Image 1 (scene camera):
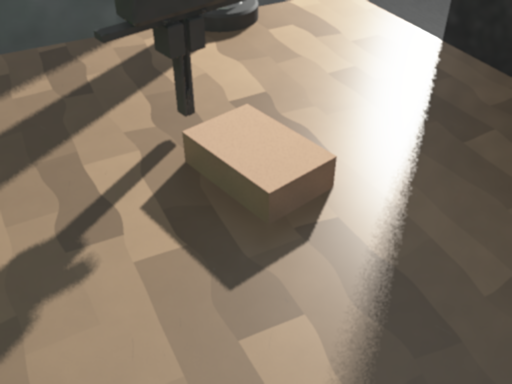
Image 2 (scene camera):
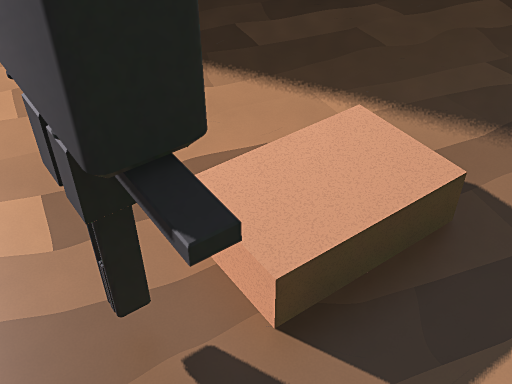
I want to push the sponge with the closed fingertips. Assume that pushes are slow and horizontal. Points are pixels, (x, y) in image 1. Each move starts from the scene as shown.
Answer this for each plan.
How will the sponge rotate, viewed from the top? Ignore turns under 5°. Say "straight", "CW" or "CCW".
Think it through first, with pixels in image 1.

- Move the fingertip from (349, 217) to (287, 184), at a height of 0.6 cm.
Center of mass: (257, 158)
The line of the push goes through the center of mass.
That leaves almost no lever to turn it.
Answer: straight

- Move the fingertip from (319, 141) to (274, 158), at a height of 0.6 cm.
Center of mass: (257, 158)
Looking along the push, its line passes 0.2 cm right of the center of mass.
That leaves almost no lever to turn it.
Answer: straight
